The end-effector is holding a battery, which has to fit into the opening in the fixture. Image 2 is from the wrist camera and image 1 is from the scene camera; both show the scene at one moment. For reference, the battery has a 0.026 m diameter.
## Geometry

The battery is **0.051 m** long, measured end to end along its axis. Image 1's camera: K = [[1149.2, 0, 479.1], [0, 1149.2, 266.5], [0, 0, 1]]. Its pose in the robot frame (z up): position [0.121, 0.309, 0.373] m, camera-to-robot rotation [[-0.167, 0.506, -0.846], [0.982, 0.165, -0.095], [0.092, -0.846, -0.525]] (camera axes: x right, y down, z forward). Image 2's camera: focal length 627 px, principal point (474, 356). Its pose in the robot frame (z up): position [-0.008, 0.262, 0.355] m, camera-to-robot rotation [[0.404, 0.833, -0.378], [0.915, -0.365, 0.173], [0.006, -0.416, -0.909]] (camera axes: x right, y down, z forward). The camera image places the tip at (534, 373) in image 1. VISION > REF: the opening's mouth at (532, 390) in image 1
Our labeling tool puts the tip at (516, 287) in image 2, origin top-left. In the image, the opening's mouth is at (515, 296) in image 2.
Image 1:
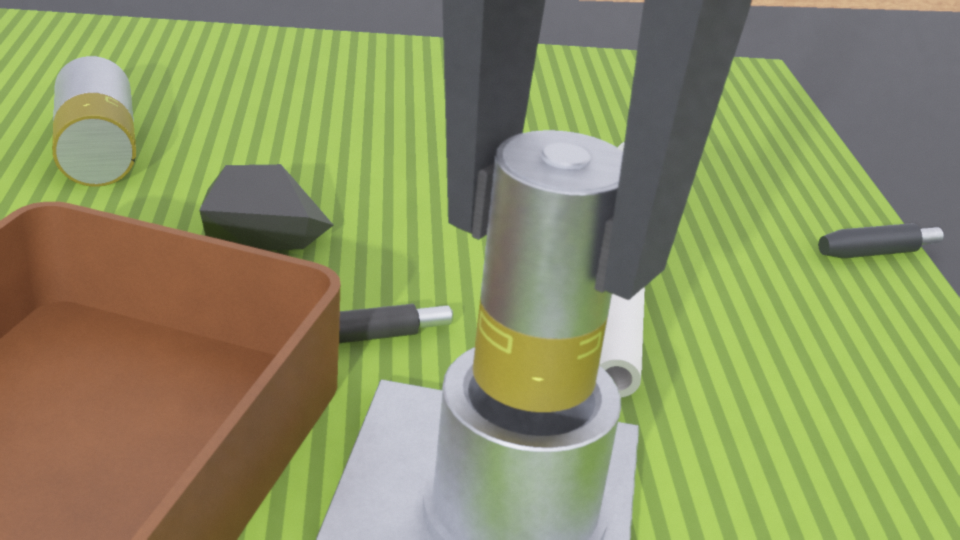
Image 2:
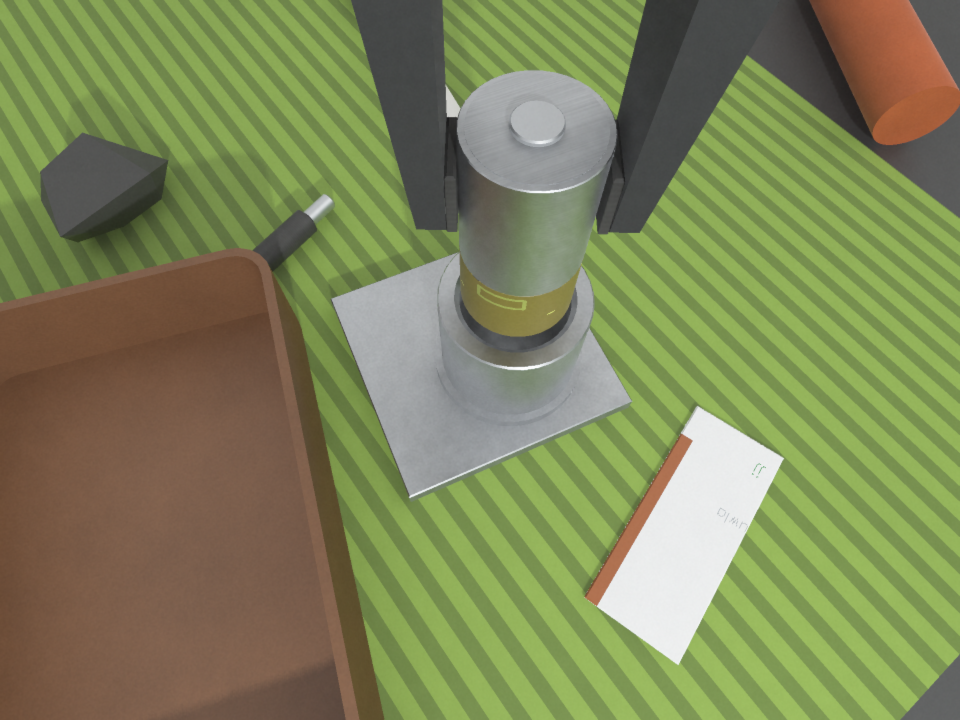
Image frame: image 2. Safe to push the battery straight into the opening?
Yes. It's lined up and straight, so push it straight in.
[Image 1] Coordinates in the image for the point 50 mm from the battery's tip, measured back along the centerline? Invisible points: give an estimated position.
(565, 159)
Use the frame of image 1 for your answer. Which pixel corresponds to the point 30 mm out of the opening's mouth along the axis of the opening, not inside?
(550, 269)
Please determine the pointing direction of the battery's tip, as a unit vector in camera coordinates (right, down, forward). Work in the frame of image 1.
[-0.09, 0.85, 0.52]
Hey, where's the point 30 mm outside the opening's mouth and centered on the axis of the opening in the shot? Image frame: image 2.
(525, 219)
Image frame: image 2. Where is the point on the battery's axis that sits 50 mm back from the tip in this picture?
(536, 126)
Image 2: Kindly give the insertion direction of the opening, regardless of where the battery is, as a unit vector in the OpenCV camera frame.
[-0.01, 0.42, 0.91]
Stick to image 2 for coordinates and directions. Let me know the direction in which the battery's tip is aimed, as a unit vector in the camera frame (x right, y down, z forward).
[-0.01, 0.42, 0.91]
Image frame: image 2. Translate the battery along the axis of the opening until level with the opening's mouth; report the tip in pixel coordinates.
(515, 296)
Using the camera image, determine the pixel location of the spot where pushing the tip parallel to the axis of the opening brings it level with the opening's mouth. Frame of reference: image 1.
(531, 389)
